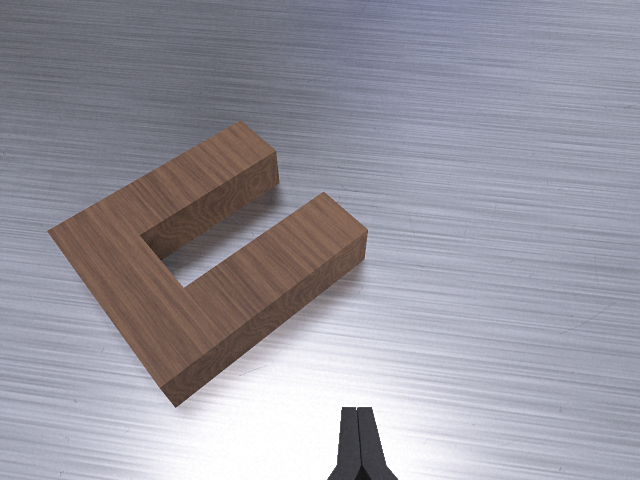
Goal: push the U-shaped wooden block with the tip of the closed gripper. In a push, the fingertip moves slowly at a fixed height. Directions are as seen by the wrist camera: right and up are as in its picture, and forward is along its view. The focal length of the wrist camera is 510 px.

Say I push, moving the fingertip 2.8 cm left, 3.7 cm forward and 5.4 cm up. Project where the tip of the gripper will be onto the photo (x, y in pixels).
[278, 253]

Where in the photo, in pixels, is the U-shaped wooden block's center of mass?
[202, 252]

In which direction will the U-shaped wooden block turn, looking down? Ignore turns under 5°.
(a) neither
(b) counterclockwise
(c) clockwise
b
